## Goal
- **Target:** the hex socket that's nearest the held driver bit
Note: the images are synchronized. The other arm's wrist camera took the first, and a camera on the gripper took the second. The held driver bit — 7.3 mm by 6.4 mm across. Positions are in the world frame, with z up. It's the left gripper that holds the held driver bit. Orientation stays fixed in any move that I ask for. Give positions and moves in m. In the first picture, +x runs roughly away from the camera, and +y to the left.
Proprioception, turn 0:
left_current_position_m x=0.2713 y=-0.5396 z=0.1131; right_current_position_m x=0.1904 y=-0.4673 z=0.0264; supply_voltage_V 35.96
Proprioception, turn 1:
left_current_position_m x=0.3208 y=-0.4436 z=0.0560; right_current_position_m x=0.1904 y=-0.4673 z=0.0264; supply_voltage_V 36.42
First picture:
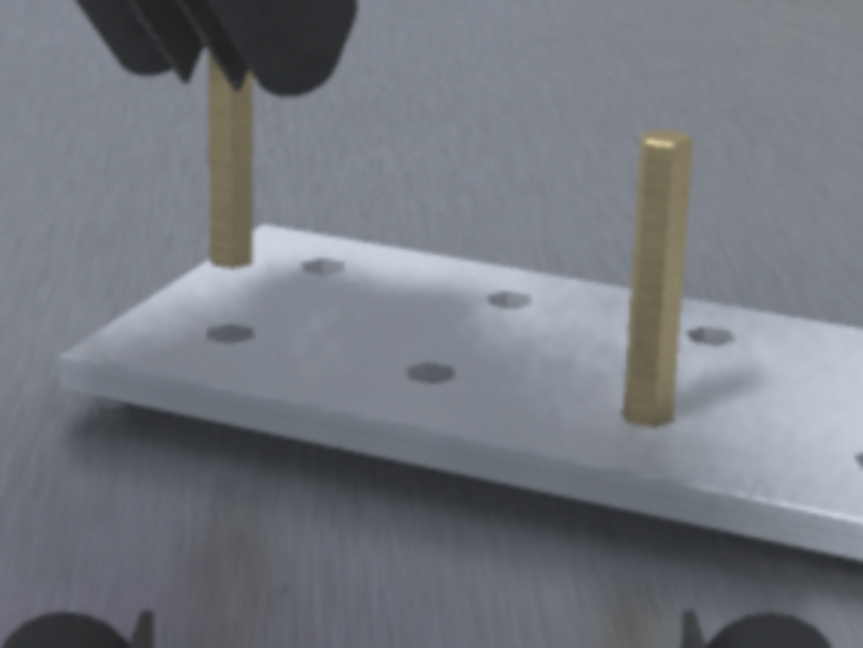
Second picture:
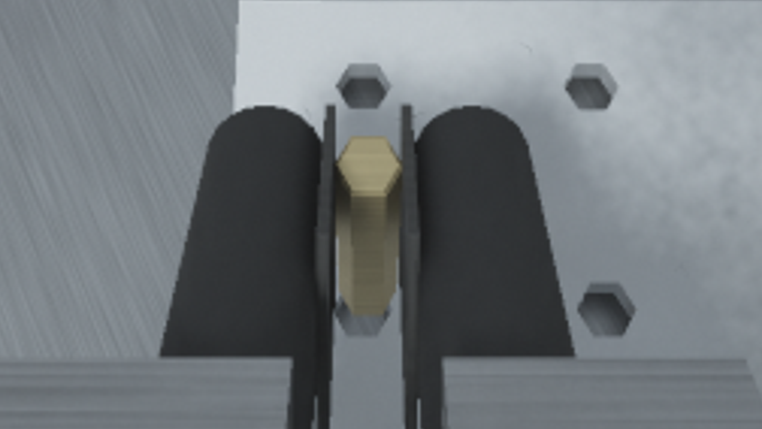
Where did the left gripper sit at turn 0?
x=0.2713 y=-0.5396 z=0.1131

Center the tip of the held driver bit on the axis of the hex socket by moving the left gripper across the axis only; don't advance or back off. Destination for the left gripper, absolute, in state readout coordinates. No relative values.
x=0.3218 y=-0.4432 z=0.0560

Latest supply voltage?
36.42 V

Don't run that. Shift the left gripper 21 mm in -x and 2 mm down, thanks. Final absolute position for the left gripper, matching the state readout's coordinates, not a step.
x=0.2998 y=-0.4436 z=0.0540
